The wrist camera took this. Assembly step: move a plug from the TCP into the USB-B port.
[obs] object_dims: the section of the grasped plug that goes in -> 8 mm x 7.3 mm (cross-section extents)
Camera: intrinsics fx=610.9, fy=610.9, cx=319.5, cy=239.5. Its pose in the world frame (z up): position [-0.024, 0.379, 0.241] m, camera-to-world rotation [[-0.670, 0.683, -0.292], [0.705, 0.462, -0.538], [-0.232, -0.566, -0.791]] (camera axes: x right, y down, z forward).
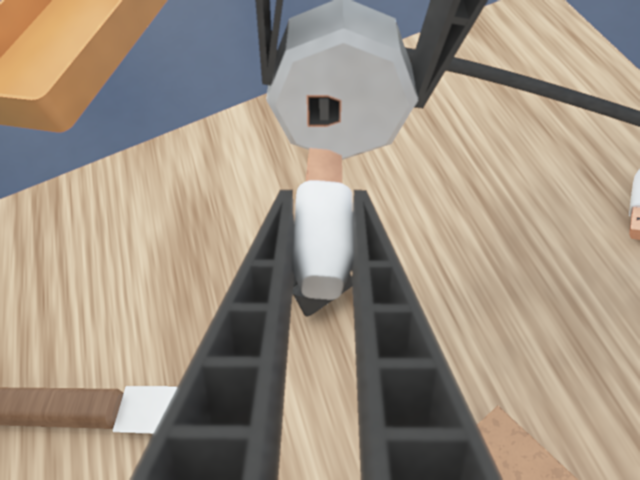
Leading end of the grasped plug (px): x=324, y=163
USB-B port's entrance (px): x=324, y=111
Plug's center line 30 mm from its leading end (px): x=322, y=262
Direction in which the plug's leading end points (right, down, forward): [0.01, -0.71, 0.70]
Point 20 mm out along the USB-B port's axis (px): x=323, y=160
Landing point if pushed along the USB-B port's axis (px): x=324, y=106
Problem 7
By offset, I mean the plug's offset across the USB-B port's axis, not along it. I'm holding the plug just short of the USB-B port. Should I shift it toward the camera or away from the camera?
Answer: I should shift it away from the camera.
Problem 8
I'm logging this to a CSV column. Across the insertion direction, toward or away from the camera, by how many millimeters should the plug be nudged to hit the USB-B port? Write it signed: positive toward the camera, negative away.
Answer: -1
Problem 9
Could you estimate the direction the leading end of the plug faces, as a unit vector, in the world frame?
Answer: [-0.70, -0.70, -0.16]
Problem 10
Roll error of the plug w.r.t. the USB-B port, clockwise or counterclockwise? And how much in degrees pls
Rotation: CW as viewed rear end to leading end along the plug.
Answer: Clockwise, 6 deg
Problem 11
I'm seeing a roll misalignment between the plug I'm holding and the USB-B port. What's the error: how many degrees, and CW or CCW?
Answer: 6° CW
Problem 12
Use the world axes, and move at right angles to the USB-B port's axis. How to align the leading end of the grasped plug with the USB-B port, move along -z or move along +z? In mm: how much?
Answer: -z, 1 mm
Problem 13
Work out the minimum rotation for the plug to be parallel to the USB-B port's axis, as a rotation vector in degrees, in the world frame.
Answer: [0, 0, 0]
